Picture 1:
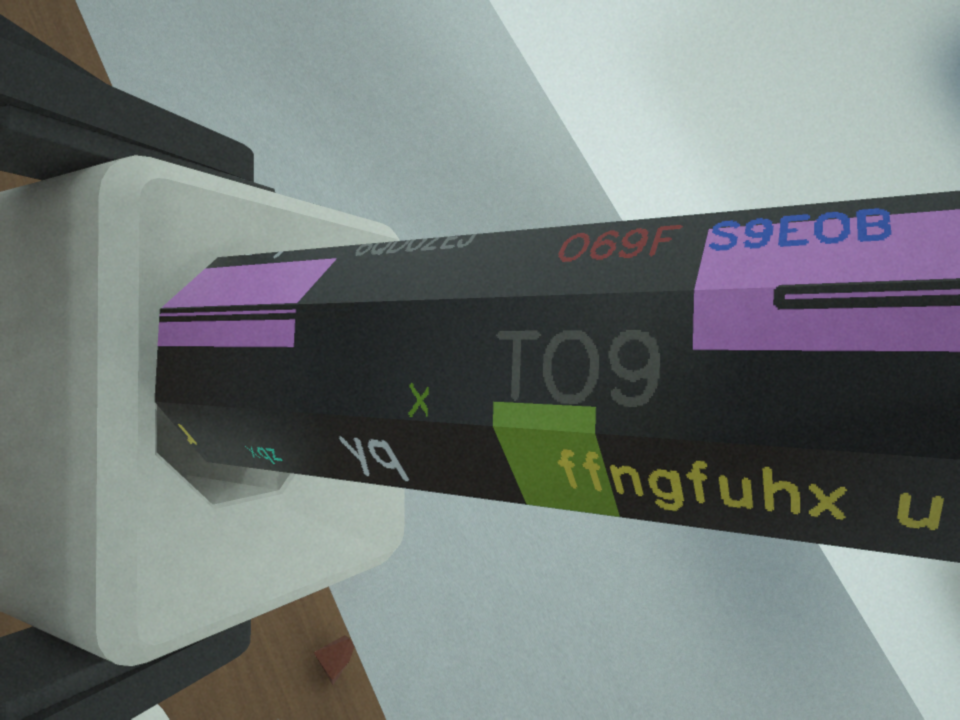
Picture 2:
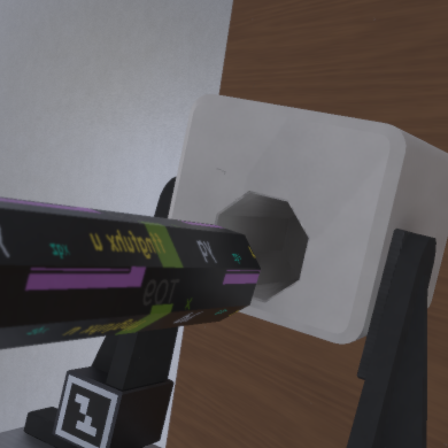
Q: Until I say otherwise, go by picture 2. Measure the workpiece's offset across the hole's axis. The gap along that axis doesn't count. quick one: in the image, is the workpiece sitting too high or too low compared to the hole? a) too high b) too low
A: b
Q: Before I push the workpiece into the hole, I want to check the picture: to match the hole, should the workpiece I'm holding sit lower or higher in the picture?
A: higher
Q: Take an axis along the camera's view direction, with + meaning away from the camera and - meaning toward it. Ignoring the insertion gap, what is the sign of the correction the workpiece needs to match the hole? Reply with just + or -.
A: -
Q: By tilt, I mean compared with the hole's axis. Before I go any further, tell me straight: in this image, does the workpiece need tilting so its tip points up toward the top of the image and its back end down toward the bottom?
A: Yes
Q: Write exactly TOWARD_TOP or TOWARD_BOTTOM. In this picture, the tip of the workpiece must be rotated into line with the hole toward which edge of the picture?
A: TOWARD_TOP
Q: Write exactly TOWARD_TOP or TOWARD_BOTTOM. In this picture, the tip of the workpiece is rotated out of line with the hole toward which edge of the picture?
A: TOWARD_BOTTOM
